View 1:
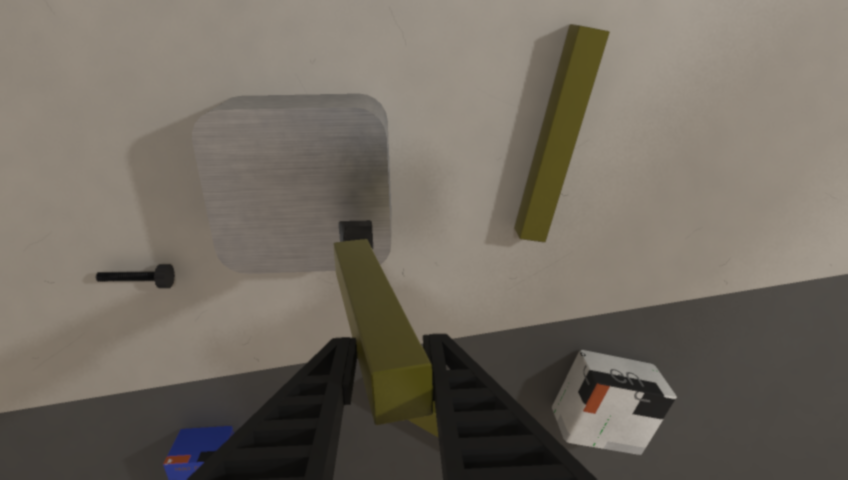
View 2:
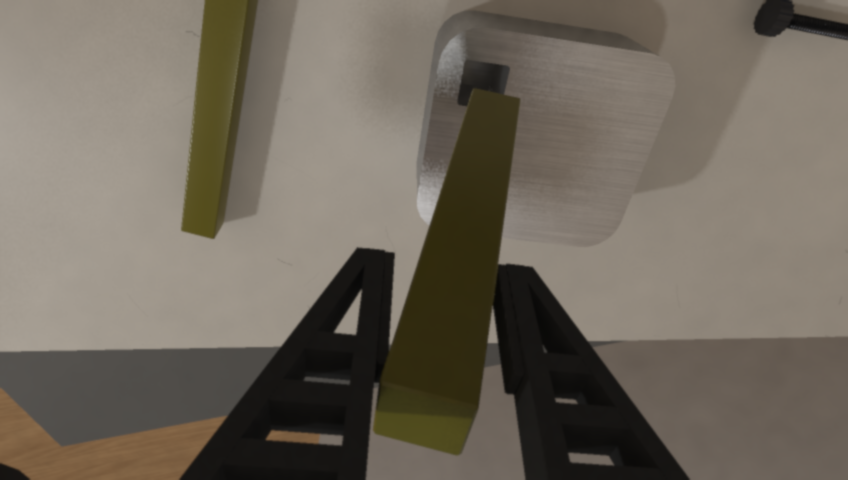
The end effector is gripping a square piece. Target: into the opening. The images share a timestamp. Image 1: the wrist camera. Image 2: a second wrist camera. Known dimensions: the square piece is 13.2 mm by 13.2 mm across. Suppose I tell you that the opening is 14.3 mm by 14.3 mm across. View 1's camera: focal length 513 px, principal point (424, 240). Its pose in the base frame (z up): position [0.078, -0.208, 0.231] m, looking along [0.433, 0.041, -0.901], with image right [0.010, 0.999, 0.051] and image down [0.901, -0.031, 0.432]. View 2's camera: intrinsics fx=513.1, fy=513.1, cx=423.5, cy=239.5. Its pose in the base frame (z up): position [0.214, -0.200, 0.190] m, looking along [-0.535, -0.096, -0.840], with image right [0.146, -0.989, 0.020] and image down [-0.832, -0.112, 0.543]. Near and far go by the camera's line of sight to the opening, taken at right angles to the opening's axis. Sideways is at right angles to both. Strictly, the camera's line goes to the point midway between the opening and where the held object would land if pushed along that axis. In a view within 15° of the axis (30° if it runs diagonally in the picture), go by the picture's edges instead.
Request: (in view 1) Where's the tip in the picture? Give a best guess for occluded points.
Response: (351, 256)
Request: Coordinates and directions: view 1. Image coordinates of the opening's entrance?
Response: (356, 235)
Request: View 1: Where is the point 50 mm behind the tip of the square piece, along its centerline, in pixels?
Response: (371, 309)
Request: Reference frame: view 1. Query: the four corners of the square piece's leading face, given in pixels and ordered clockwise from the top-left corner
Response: (333, 242), (367, 238), (369, 270), (335, 274)
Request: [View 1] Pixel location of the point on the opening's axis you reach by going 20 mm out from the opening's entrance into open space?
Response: (352, 257)
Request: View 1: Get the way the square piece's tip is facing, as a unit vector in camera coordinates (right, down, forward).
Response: [-0.25, -0.28, 0.93]
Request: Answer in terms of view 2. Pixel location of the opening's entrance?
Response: (483, 85)
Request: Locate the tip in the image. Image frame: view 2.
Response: (491, 114)
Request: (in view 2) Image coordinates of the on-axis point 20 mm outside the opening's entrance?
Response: (491, 106)
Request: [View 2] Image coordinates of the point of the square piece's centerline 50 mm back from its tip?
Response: (467, 222)
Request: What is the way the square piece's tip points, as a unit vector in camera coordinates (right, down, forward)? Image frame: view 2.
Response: [0.20, -0.62, 0.76]
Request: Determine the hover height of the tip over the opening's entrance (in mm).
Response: 22.3 mm
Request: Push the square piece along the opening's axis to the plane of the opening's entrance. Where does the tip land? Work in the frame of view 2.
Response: (482, 90)
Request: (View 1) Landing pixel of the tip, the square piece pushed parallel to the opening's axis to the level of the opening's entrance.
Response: (355, 232)
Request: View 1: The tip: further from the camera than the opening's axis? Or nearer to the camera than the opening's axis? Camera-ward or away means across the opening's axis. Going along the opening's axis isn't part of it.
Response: Nearer
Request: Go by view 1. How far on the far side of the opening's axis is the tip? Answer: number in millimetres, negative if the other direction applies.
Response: -1.5
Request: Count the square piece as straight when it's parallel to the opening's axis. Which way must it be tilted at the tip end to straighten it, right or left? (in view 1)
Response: right
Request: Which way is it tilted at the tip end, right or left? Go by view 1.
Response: left
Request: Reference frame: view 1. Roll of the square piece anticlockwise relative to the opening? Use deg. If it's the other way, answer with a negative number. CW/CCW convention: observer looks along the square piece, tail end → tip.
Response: 0.0
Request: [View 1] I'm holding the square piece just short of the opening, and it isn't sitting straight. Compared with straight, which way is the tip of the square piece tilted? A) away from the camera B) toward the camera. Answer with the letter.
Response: A
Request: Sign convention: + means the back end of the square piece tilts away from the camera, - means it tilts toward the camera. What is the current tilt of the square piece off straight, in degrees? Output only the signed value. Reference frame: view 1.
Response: -10.6
